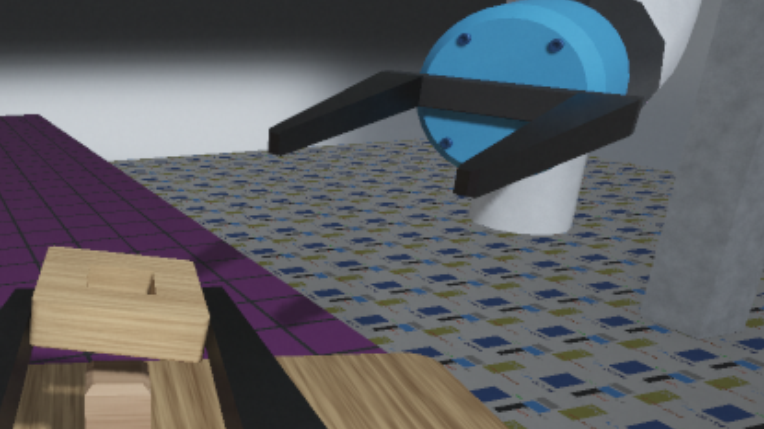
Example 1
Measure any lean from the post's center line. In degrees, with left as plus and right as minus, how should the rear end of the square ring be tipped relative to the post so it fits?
+7°
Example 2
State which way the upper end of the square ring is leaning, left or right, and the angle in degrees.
Right, 7 degrees
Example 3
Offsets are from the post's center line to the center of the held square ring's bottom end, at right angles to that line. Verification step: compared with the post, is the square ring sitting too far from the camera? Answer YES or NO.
YES
